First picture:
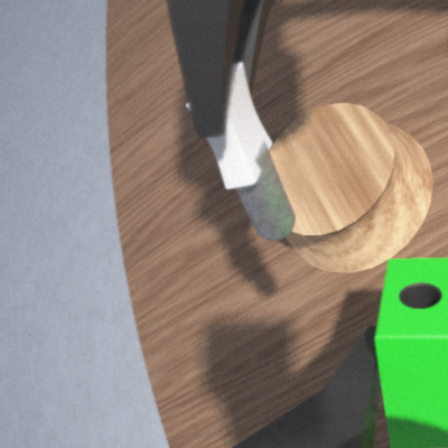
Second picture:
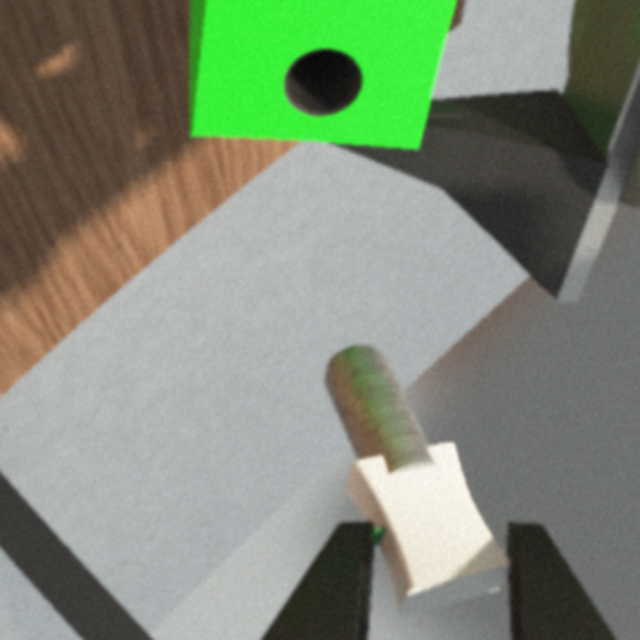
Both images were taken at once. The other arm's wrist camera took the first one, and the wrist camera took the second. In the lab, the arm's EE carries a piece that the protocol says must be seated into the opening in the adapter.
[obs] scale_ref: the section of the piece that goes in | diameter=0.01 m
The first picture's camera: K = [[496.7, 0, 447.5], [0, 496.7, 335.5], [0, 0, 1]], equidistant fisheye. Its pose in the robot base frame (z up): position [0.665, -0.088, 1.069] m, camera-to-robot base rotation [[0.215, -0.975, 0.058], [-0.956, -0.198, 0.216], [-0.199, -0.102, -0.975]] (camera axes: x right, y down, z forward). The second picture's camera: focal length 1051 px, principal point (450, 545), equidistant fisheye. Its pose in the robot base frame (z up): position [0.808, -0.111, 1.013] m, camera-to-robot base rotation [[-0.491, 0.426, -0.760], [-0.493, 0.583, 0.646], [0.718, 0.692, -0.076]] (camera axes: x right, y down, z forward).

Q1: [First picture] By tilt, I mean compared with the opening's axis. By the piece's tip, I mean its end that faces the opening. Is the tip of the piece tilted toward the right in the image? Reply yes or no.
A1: yes
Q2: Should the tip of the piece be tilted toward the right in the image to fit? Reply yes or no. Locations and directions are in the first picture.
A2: no
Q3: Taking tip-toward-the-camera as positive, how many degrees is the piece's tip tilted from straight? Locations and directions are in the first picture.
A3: -12 degrees
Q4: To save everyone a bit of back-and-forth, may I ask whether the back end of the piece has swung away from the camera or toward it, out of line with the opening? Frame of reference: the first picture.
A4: Toward
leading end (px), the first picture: (278, 228)
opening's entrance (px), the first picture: (420, 295)
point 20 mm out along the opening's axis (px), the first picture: (417, 230)
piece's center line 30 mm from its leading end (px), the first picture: (232, 124)
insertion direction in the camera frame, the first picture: [0.00, 0.74, 0.67]
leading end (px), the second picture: (351, 363)
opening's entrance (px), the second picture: (323, 82)
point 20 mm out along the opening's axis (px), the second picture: (338, 153)
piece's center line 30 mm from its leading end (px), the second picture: (428, 528)
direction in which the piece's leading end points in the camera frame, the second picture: [-0.39, -0.82, 0.42]
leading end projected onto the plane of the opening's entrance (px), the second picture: (332, 258)
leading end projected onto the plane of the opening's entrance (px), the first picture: (297, 311)
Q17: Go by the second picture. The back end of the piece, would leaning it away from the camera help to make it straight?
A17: No
